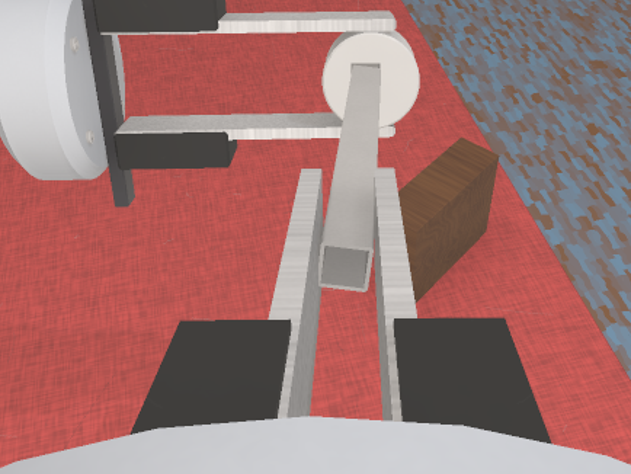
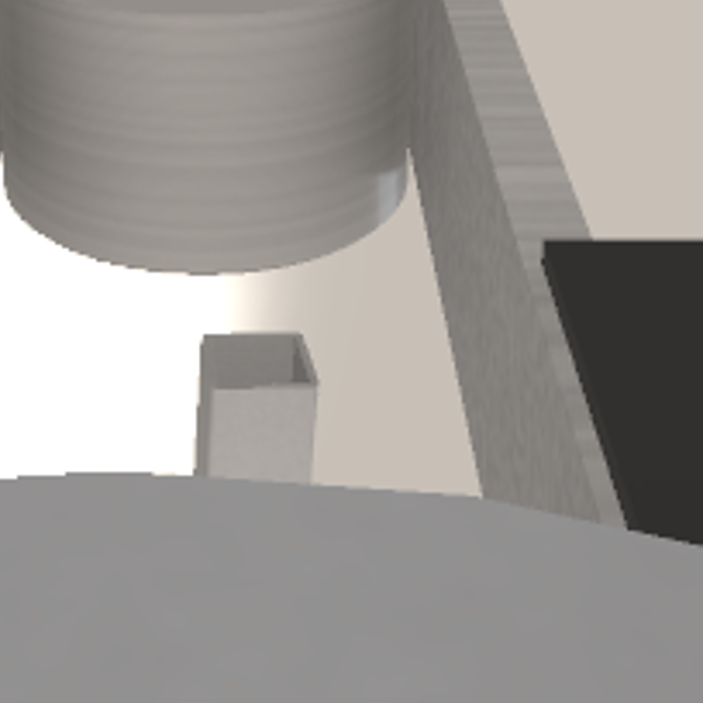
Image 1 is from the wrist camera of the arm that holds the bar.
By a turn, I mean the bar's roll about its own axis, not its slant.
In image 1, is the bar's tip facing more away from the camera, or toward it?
Away
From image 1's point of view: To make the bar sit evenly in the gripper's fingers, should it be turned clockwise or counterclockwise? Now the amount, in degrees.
7° counterclockwise
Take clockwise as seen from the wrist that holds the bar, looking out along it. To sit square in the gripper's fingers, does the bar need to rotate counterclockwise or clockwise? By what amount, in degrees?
7° counterclockwise
